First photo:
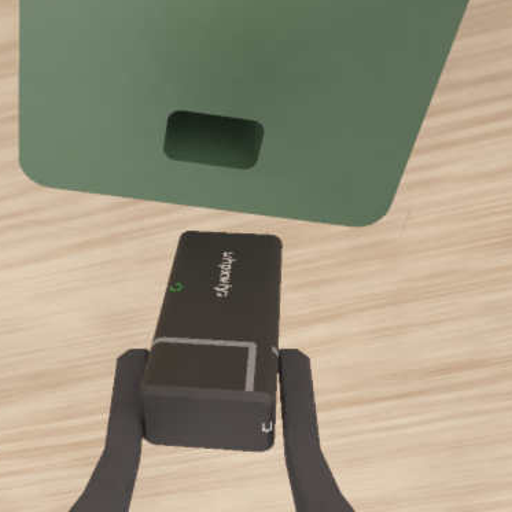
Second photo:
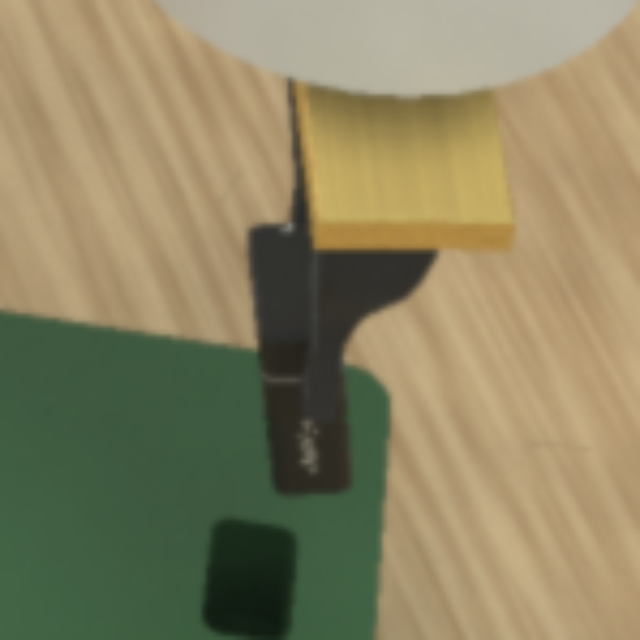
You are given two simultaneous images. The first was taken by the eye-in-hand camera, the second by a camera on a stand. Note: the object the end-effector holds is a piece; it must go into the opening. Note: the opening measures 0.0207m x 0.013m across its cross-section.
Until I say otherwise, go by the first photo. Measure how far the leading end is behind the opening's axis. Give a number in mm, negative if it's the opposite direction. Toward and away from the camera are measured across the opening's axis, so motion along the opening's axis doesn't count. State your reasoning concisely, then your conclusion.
The first photo: leading end at [230, 255], opening at [213, 140]
The second photo: leading end at [307, 439], opening at [250, 579]
Let g be the gap along the axis, d the offset away from the first photo's camera, and s the offset to the right in the first photo
s ≈ 3.6 mm
In the first photo it looks 21.4 mm out along the axis: 0.56 g + 0.83 d - 0.02 s = 21.4
In the second photo it looks 4.6 mm across the axis (right is positive): 0.98 d - 0.21 s = 4.6
Solving: g = 30.2 mm, d = 5.5 mm
So: +5.5
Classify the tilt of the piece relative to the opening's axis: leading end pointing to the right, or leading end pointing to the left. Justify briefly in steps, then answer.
Leading end at [230, 255]
30 mm back along its center line: [215, 363]
If it were straight, that would be at [232, 385]
The difference has a component of 17.0 px to the left
At about 6.47 px/mm, that's 17.0 / 6.47 = 2.6 mm
Its tail end leans asin(2.6 / 30) = 5° that way, so its leading end points to the right
So: right
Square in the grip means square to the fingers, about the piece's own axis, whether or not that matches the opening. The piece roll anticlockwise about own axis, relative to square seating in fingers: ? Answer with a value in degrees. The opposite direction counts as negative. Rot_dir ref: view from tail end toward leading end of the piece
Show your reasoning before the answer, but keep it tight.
Across its leading end, its midline runs from [185, 253] to [276, 257]
Square in the fingers, that would run from [185, 253] to [276, 257]
So it's rolled about 0°
So: 0
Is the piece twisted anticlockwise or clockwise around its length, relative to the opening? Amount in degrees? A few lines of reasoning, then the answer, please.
Across its leading end, its midline runs from [185, 253] to [276, 257]
Matched to the opening, that would run from [185, 246] to [275, 264]
So it's rolled about 10° anticlockwise
So: anticlockwise, 10°
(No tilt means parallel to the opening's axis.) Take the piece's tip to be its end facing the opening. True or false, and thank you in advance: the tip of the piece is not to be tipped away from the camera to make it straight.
True
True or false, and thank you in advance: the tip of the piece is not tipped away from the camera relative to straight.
False
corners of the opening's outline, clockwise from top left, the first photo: [168, 108], [266, 122], [255, 171], [161, 158]
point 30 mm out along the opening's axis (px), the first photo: [211, 232]
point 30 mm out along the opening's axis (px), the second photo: [270, 460]
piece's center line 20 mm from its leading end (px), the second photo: [300, 365]
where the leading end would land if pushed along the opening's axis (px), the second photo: [286, 560]
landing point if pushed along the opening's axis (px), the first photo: [229, 161]
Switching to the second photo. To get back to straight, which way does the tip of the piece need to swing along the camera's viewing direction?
Toward the camera
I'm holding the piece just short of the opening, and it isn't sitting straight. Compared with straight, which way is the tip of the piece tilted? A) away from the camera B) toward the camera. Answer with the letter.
A
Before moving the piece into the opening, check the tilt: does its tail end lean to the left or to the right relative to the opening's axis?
left
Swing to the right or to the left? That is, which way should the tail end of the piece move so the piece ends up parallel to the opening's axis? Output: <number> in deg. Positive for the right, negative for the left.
+8
